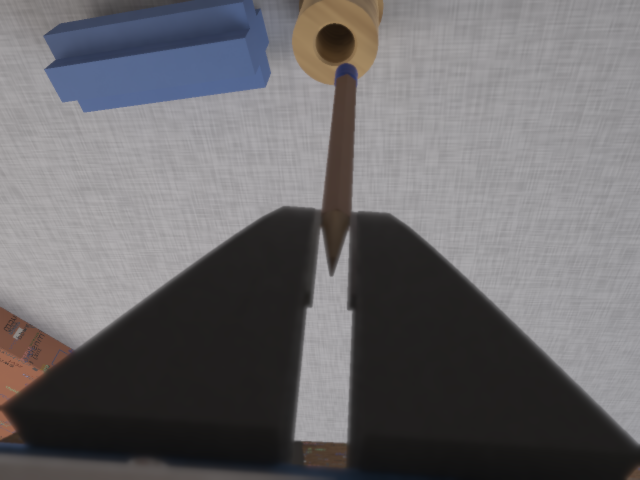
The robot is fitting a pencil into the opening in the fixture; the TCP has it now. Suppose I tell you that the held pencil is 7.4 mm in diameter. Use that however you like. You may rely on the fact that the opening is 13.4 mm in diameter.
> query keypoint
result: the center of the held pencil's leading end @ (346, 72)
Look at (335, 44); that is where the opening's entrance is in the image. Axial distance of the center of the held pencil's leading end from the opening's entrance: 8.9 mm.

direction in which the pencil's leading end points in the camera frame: [0.06, -0.65, 0.75]
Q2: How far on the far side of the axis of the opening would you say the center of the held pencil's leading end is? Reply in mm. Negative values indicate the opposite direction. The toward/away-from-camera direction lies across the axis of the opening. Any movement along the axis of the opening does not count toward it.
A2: 5.3
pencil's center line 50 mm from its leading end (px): (340, 154)
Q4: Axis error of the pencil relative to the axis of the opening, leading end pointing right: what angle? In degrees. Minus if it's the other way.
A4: -0.8
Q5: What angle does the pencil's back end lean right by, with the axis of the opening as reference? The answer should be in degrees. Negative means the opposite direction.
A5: 0.8
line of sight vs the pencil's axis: 23.3°
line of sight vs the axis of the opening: 20.9°
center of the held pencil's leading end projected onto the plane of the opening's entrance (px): (347, 61)
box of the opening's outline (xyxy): [315, 24, 354, 63]
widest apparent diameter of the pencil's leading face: 16 px
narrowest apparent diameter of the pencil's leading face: 16 px
